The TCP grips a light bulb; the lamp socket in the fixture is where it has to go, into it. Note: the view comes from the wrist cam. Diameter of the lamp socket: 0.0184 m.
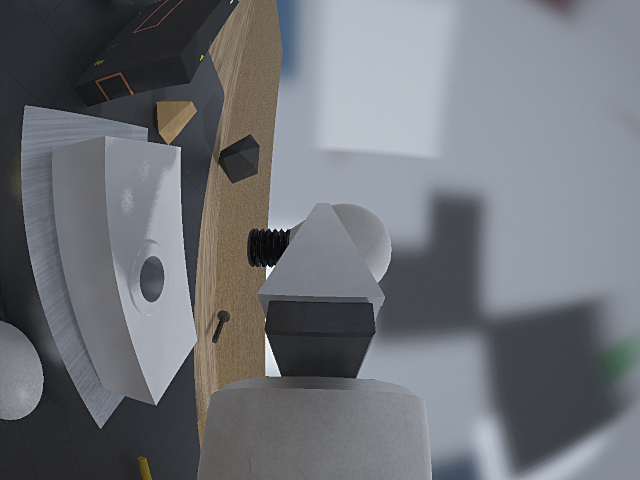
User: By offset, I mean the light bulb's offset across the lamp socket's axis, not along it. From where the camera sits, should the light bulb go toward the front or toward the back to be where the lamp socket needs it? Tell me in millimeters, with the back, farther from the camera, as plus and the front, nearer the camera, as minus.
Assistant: -19.1 mm

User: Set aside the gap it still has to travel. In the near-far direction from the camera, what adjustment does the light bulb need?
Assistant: Move it nearer the camera.

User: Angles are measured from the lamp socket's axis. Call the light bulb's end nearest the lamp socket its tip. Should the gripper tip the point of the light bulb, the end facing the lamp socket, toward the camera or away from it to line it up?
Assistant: Toward the camera

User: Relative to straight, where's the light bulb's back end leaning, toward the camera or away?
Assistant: It's leaning toward the camera.

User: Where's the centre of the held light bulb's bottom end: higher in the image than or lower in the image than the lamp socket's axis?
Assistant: higher

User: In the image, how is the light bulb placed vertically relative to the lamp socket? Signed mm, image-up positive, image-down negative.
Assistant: +15.2 mm

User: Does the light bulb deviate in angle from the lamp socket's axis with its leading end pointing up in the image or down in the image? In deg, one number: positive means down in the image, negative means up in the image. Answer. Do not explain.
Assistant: 0

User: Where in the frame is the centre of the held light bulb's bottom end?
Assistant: (251, 247)

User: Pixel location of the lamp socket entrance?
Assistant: (152, 279)

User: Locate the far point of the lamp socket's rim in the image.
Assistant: (164, 278)

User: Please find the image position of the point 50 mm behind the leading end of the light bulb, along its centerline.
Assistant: (370, 250)

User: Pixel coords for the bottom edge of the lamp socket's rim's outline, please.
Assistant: (152, 302)

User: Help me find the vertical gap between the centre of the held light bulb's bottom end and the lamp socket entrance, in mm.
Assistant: 36.3 mm

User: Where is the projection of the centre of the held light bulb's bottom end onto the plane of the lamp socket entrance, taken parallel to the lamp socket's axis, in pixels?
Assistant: (176, 244)

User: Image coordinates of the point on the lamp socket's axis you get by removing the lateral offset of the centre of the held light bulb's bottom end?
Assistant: (238, 286)

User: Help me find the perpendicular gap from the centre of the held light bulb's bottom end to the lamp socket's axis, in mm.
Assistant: 24.4 mm

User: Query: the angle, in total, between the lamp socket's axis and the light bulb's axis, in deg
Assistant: 2°
